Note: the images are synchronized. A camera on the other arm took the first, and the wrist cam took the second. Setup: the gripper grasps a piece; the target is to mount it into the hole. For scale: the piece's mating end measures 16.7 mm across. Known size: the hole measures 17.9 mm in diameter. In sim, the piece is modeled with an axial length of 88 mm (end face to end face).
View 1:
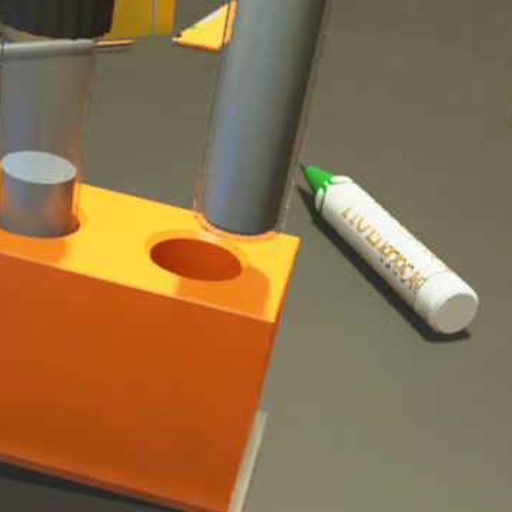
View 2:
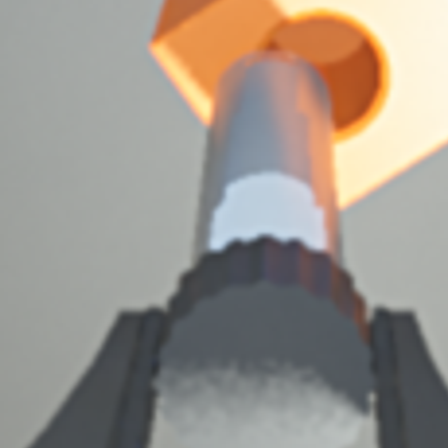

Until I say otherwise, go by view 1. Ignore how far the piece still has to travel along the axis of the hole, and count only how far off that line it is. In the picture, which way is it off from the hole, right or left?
right
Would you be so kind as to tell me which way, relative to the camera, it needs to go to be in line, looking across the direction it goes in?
Away from the camera
